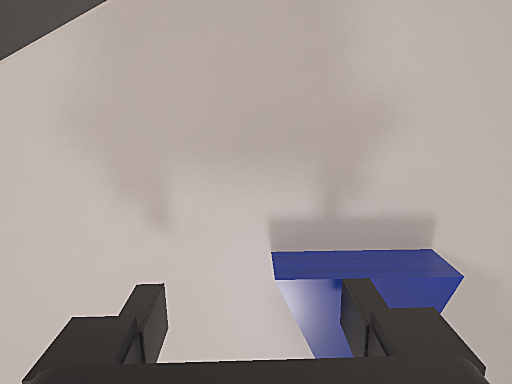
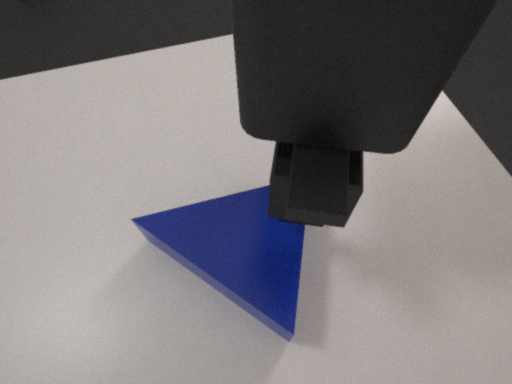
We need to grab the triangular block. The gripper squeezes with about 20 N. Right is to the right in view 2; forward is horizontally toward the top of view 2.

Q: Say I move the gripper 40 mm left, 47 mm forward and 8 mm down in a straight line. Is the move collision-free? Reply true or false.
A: true
